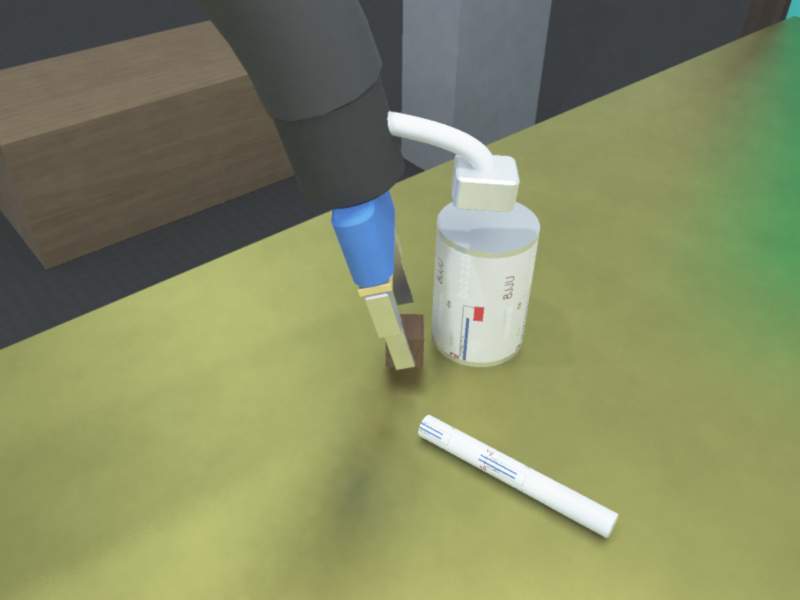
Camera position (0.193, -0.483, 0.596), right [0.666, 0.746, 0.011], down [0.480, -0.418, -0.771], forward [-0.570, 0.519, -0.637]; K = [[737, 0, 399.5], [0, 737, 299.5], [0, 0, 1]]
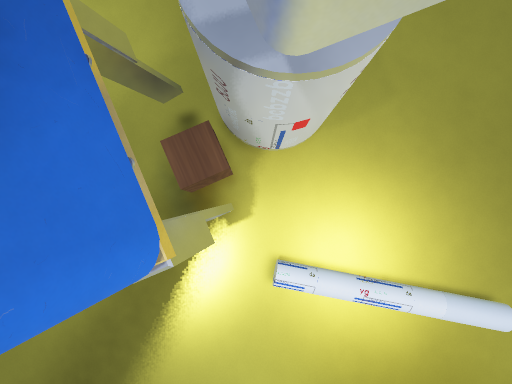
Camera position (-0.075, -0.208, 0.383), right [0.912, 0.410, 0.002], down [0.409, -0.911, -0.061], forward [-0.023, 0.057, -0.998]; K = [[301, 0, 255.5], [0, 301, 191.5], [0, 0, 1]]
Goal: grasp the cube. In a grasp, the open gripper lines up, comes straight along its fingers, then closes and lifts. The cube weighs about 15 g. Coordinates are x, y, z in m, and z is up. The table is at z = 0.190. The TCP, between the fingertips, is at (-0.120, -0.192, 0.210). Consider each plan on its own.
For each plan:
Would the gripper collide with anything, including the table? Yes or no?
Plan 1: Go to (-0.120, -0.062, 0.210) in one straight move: Yes
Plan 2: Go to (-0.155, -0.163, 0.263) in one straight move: No
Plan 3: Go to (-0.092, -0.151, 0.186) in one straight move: Yes
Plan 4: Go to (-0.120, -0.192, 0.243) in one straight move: No
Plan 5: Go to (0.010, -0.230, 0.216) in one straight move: Yes
